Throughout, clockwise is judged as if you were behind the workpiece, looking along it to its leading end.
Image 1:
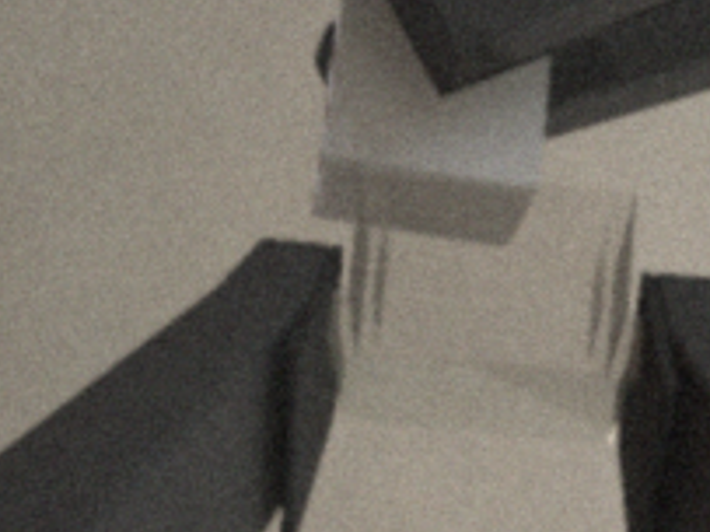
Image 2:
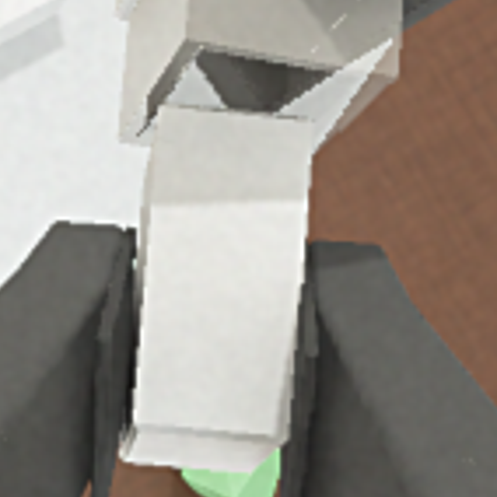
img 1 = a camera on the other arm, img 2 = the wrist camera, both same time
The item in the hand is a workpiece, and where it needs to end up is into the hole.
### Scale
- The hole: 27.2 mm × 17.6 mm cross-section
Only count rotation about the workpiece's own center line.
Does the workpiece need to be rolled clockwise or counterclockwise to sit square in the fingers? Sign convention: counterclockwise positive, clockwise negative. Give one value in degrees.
5
